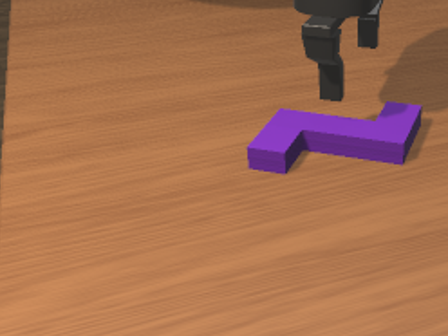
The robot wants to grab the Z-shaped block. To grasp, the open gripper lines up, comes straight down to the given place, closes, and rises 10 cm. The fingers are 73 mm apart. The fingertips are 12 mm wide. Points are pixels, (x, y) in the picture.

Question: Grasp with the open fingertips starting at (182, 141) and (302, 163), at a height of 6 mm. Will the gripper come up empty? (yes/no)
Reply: no
